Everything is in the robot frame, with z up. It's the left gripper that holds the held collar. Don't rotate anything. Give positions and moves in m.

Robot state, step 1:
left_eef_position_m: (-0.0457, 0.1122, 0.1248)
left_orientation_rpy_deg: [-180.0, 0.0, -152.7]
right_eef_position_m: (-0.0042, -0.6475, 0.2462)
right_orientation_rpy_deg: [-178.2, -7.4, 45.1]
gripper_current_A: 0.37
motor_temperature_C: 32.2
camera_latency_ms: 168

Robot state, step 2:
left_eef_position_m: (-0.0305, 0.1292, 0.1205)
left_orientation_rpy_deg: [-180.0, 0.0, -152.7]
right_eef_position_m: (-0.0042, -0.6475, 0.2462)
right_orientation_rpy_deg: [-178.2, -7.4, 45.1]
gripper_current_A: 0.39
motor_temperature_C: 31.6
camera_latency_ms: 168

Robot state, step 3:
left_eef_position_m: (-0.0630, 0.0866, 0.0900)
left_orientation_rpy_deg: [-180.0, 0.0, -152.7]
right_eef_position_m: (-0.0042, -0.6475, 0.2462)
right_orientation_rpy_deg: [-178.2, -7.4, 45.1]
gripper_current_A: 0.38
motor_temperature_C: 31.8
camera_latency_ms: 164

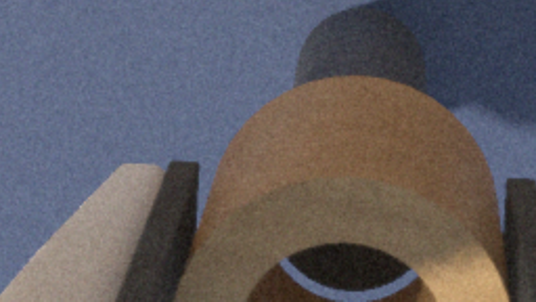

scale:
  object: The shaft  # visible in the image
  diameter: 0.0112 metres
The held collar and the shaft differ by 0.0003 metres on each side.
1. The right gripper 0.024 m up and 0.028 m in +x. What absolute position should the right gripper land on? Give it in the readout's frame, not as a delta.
(0.0238, -0.6475, 0.2702)
